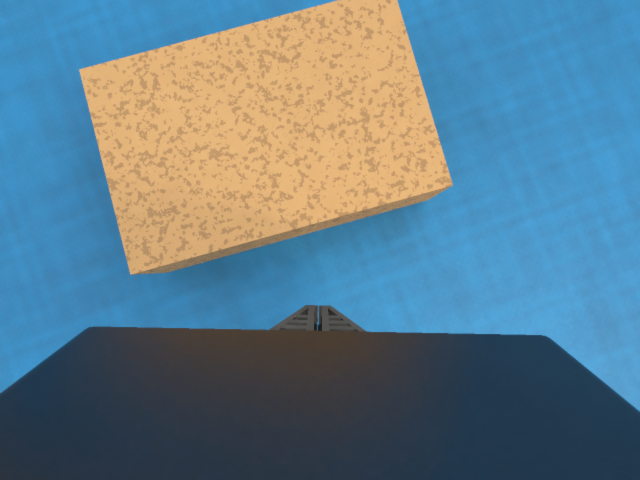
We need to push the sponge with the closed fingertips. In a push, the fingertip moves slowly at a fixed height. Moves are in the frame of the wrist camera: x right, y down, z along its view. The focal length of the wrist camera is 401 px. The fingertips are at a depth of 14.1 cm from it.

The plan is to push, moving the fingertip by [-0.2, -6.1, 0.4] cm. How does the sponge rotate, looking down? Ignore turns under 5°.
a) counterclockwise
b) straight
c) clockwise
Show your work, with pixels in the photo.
The push goes from [318, 315] to [311, 145].
In the photo, it goes mostly up.
The center of mass is at [270, 141].
The push's line passes right of the center of mass.
Pushing up, right of the center of mass, turns it counterclockwise.
Answer: a

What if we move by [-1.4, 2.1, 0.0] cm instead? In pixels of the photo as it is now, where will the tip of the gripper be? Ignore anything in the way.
[277, 375]
